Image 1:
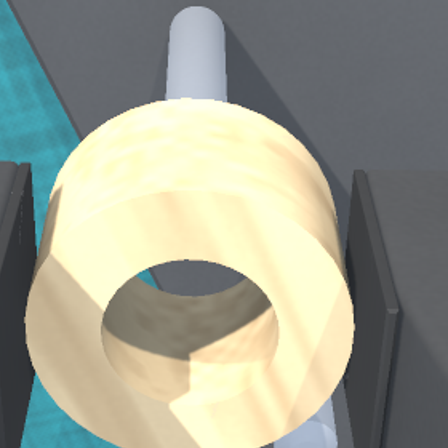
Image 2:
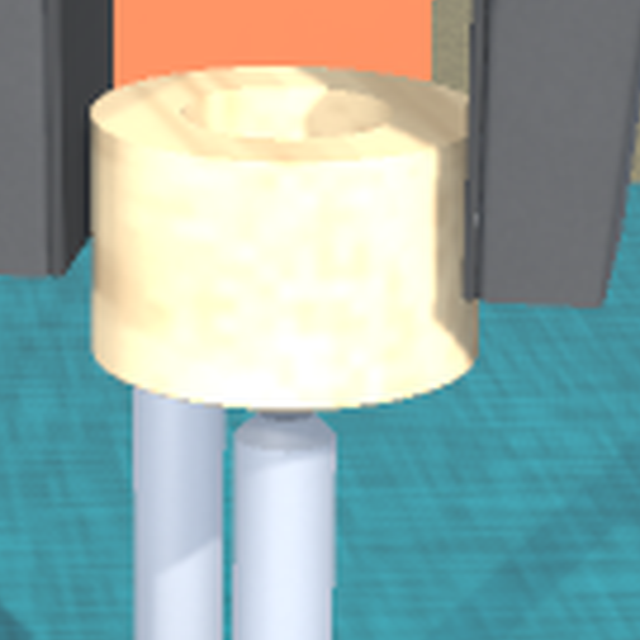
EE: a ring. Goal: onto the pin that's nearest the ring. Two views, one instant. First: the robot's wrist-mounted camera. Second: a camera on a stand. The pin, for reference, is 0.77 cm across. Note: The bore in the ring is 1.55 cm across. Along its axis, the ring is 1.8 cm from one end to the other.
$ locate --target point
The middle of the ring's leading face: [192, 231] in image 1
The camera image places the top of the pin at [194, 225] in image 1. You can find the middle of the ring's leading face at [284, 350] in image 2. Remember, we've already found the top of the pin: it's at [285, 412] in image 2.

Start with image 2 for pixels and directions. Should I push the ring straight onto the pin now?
Yes. It's lined up and straight, so push it straight on.
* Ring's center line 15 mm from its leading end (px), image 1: [190, 316]
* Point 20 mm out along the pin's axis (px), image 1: [193, 336]
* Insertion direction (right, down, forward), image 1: [-0.02, -0.58, 0.82]
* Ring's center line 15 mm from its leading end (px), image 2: [287, 152]
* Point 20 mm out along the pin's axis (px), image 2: [289, 152]
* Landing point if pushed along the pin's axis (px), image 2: [283, 423]
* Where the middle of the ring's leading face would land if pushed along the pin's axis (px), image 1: [192, 203]
